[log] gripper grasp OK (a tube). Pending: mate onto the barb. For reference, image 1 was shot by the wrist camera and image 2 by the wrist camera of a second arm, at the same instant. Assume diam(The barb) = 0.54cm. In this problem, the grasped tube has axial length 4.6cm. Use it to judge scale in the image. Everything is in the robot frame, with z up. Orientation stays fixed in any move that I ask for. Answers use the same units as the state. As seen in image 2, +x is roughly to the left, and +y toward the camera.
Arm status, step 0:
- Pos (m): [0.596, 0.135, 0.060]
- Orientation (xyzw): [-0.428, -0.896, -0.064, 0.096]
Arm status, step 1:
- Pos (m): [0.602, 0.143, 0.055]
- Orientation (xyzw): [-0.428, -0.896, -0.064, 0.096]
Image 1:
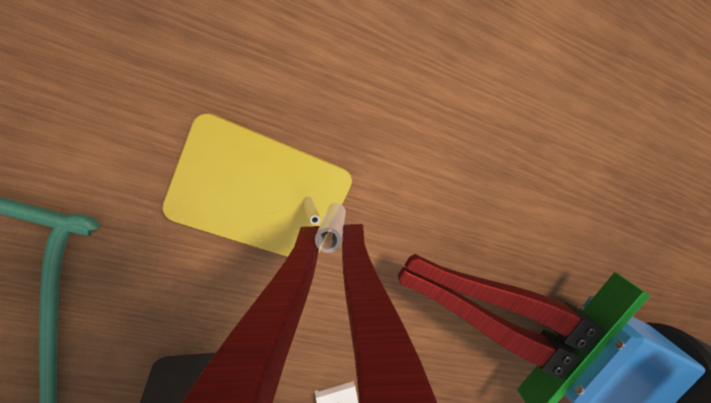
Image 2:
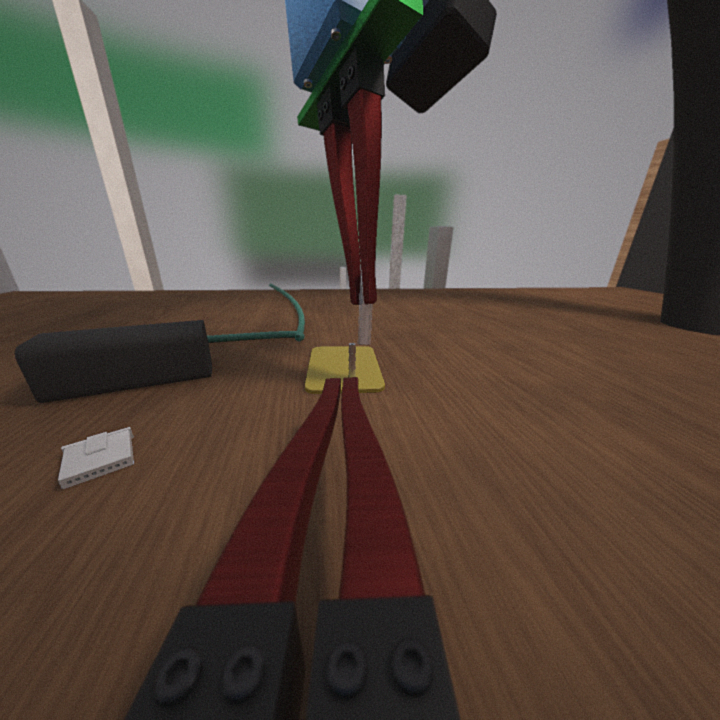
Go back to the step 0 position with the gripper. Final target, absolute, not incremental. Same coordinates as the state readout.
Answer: [0.596, 0.135, 0.060]
